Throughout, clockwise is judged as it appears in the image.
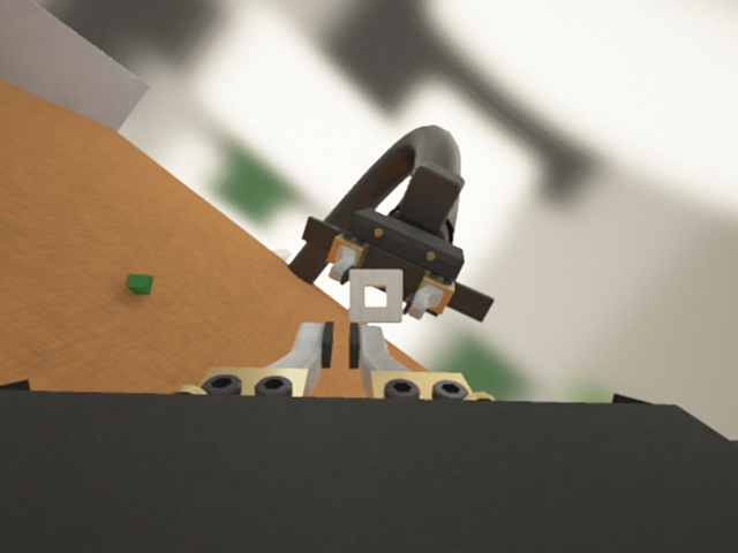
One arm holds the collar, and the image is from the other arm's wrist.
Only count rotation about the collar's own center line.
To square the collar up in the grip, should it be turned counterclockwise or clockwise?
clockwise
